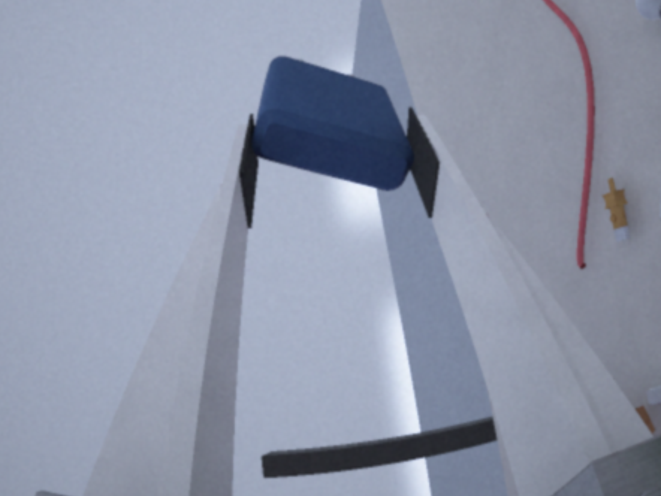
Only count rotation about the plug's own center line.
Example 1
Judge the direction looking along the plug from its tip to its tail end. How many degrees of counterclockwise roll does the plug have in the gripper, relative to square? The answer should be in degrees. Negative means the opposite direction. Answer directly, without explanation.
20
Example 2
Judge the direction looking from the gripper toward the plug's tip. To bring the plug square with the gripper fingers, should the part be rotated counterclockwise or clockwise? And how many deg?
Counterclockwise, 20°
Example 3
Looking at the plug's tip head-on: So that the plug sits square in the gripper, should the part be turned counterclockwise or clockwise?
Clockwise
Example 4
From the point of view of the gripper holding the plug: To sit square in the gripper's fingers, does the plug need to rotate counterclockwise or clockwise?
Counterclockwise
